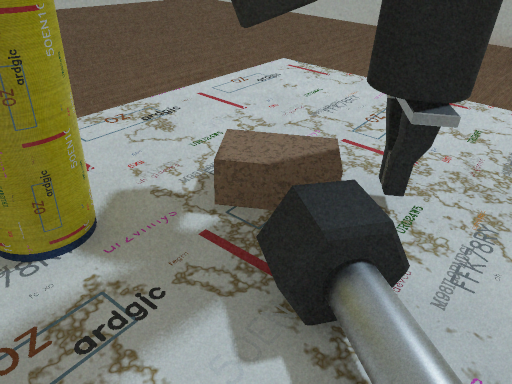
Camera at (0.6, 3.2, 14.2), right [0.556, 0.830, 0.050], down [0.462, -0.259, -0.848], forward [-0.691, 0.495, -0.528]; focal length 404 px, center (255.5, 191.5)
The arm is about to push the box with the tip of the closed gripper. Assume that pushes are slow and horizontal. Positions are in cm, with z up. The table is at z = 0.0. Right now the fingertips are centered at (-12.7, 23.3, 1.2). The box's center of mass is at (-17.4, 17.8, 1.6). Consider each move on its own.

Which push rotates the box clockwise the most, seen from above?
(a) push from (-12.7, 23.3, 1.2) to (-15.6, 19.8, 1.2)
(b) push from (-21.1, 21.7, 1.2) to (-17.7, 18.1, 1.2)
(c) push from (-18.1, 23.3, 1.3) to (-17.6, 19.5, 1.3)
(c)
